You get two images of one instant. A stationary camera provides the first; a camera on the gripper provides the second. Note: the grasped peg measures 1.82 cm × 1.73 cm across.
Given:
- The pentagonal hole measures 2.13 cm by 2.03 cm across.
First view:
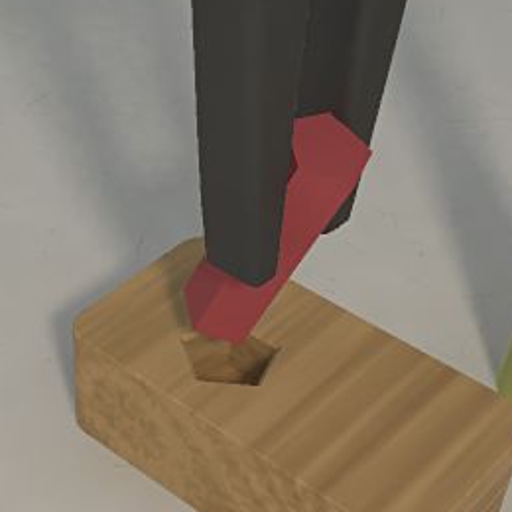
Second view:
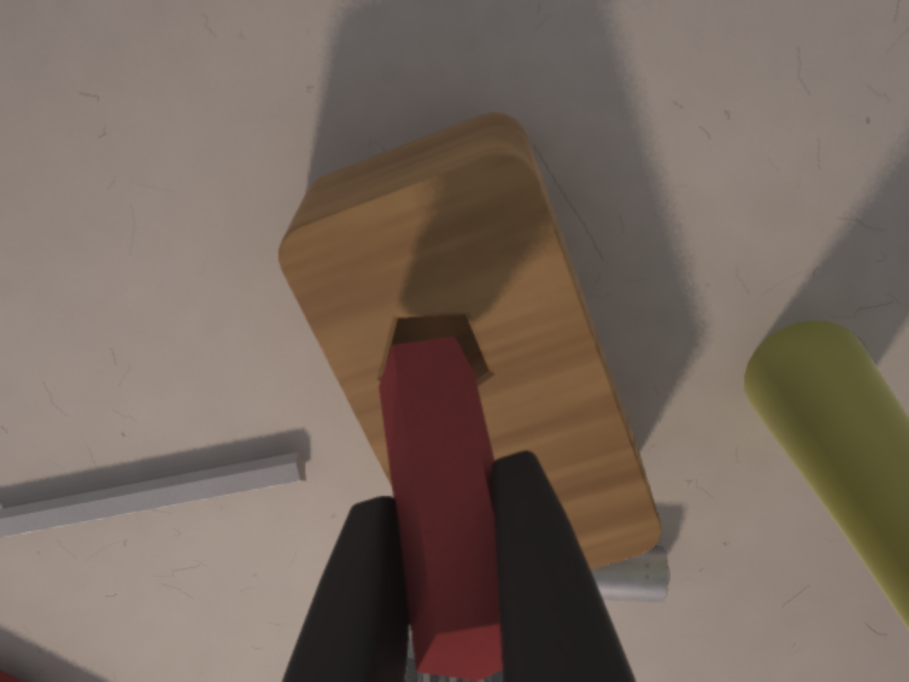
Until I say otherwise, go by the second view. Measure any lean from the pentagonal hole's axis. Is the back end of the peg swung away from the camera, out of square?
Yes

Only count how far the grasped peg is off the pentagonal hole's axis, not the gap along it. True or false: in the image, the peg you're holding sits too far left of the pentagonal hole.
True

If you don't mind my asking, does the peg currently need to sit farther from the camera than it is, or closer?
farther

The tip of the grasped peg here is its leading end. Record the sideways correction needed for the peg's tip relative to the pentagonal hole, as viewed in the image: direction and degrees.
Right, 11°
